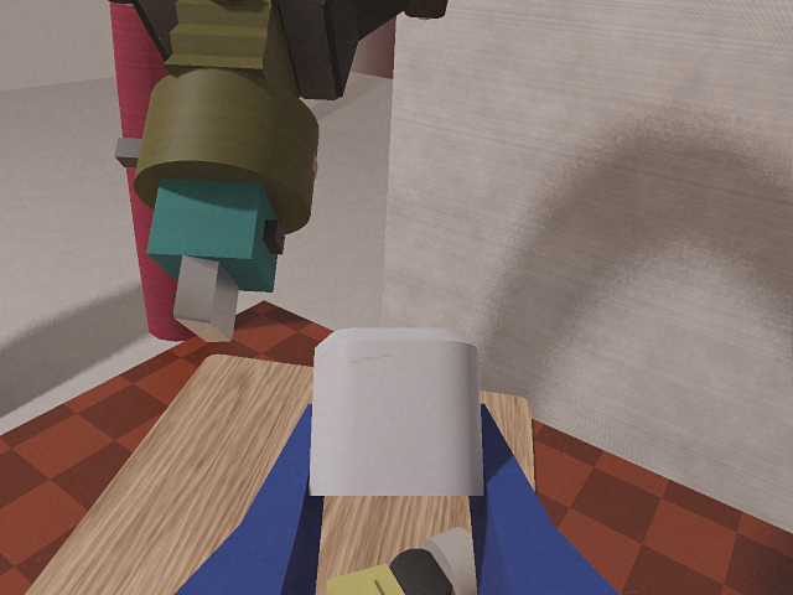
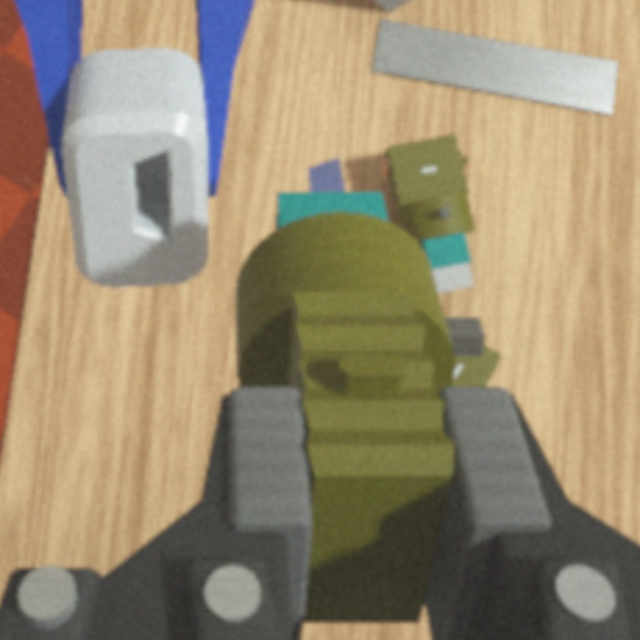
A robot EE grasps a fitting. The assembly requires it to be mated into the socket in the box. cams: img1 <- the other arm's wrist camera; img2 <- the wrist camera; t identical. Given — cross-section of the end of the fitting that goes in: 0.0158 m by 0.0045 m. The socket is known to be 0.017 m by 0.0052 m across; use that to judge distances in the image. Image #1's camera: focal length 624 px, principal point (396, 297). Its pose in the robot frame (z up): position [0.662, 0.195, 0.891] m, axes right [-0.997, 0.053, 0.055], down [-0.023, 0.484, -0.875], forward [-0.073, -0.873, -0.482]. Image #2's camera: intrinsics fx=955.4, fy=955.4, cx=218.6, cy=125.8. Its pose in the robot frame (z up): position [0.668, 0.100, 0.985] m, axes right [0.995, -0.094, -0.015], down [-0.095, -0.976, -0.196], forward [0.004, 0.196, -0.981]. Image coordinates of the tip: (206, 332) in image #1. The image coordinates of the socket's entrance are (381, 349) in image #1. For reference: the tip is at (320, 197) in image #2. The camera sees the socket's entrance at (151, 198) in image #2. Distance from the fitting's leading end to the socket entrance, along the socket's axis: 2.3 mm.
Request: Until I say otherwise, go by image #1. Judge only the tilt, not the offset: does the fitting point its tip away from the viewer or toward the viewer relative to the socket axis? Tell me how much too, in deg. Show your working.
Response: Tip at (206, 332)
50 mm back along its center line: (249, 42)
If it were straight, that would be at (233, 45)
The difference has a component of 5.3 px toward the viewer
At about 4.04 px/mm, that's 5.3 / 4.04 = 1.3 mm
Its tail end leans asin(1.3 / 50) = 1° that way, so its tip points away from the viewer
=> Away, 1 deg

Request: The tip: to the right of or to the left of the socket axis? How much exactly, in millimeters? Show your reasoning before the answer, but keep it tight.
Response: Tip at (206, 332), socket at (381, 349)
Gap along the axis ≈ 2.3 mm
Pushed straight in, it lands at (204, 347)
Its miss has a component of 176.6 px to the left
Scale that way ≈ 6.98 px/mm
Offset = 176.6 / 6.98 = 25.3 mm
=> Left, 25.3 mm
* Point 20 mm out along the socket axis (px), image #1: (382, 223)
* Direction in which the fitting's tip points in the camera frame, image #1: [-0.06, 0.96, -0.28]
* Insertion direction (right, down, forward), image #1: [0.00, 0.95, -0.30]
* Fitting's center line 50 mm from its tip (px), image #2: (361, 485)
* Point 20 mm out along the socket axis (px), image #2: (151, 292)
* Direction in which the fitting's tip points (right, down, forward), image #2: [0.00, -0.56, 0.83]
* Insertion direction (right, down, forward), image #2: [-0.06, -0.57, 0.82]
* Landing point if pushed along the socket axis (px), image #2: (318, 187)
